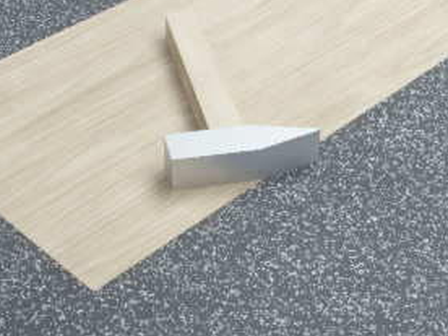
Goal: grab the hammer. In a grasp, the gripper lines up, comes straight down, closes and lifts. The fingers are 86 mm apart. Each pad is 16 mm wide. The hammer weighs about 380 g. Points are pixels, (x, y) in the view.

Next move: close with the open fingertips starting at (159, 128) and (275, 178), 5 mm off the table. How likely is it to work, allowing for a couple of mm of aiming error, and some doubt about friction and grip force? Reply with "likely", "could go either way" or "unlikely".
likely
